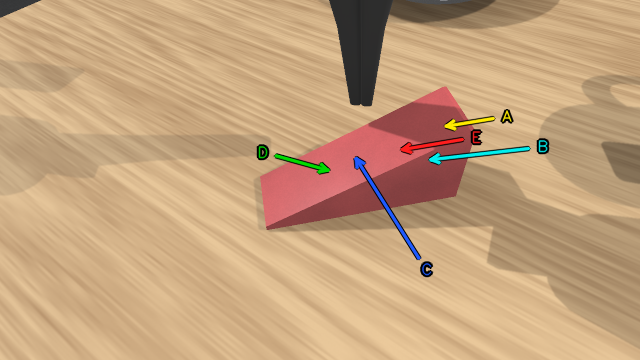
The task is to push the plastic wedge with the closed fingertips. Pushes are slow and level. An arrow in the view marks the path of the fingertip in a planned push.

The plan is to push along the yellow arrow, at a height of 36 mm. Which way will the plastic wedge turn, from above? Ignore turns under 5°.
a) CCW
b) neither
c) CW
b
